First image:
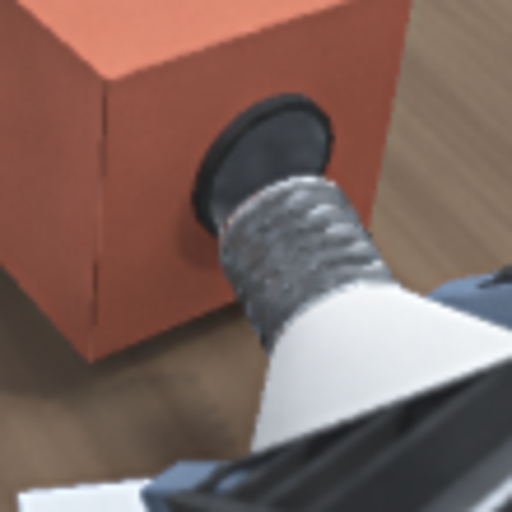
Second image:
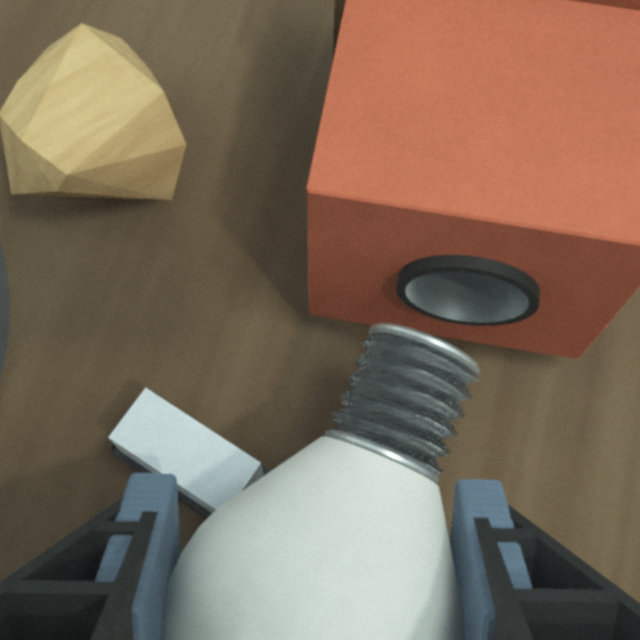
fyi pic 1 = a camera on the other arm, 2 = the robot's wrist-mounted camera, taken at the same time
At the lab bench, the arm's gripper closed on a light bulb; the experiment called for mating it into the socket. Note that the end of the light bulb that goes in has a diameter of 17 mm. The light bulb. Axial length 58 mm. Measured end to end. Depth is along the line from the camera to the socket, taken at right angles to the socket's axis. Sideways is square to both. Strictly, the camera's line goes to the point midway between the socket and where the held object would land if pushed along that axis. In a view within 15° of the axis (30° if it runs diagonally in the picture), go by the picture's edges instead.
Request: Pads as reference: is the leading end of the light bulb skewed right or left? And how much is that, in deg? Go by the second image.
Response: Right, 22°
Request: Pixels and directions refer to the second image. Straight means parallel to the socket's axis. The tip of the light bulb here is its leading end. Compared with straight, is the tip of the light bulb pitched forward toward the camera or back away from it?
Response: The tip is pitched forward toward the camera.
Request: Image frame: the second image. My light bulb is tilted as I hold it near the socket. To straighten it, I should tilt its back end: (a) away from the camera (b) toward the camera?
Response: b
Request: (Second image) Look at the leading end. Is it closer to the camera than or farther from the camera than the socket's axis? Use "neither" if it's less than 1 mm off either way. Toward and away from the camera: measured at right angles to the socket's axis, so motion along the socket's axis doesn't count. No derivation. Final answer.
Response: neither
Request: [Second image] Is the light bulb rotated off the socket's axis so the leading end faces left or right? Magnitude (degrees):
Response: Right, 14°
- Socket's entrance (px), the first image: (269, 174)
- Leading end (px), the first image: (280, 226)
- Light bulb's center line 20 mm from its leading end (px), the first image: (353, 359)
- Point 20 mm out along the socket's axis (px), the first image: (377, 271)
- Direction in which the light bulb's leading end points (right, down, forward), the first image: [-0.25, -0.75, 0.61]
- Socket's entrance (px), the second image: (466, 298)
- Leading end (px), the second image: (425, 347)
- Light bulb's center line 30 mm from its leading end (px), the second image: (341, 556)
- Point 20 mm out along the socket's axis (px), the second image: (450, 435)
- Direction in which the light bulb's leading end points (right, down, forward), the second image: [0.39, -0.88, 0.26]
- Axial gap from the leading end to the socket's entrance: 8.3 mm
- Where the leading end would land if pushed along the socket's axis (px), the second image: (433, 293)
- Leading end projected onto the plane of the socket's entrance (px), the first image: (237, 186)
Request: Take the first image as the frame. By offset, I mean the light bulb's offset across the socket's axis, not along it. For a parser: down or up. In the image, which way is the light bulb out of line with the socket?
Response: down
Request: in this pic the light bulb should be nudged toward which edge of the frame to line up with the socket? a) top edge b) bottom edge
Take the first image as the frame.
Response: a
